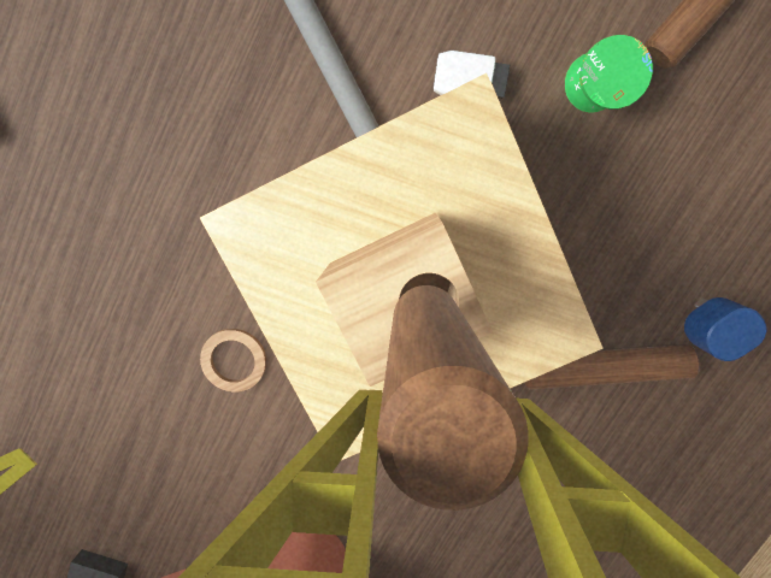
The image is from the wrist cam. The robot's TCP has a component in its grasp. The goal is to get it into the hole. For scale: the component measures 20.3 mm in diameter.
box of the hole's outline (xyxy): [398, 272, 459, 331]
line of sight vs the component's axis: 10.0°
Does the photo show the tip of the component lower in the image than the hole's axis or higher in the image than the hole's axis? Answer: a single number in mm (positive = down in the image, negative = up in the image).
0.0
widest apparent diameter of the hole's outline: 61 px
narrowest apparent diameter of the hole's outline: 58 px
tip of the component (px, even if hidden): (425, 316)
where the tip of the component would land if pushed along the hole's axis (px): (423, 302)
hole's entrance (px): (428, 302)
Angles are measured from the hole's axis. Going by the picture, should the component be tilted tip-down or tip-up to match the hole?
tip-up
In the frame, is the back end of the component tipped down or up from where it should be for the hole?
up
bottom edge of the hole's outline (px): (428, 331)
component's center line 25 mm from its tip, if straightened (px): (429, 342)
